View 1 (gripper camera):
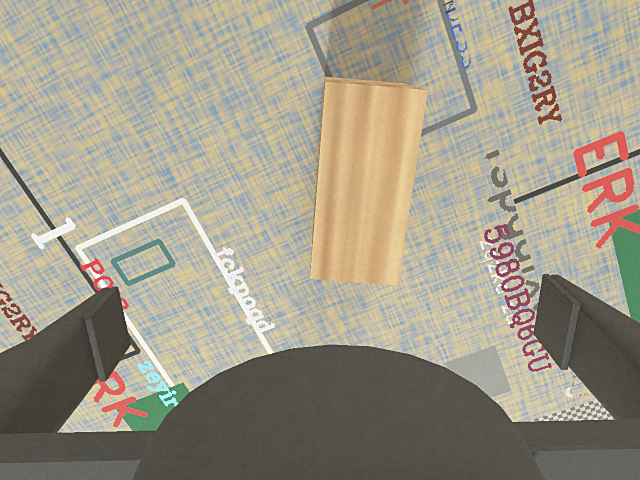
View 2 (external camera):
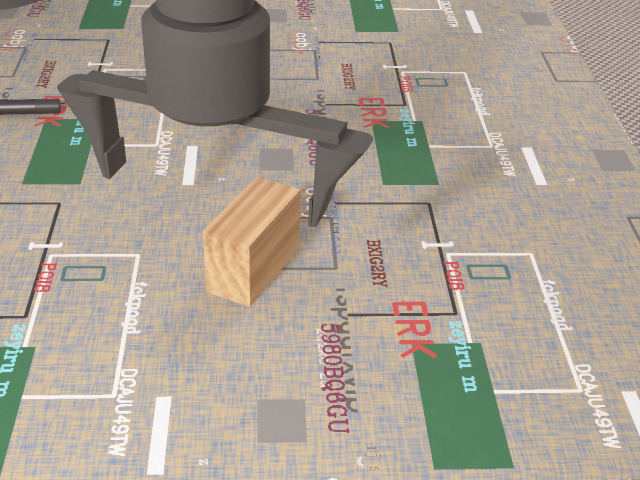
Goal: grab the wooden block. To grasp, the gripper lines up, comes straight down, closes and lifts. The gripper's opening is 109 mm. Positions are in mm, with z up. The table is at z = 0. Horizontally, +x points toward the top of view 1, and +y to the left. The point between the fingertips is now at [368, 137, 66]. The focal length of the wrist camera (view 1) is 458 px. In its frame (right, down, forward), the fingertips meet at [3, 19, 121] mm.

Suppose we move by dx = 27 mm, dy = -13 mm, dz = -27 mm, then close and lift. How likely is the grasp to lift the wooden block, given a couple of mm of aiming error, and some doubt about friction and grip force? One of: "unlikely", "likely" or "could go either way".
could go either way
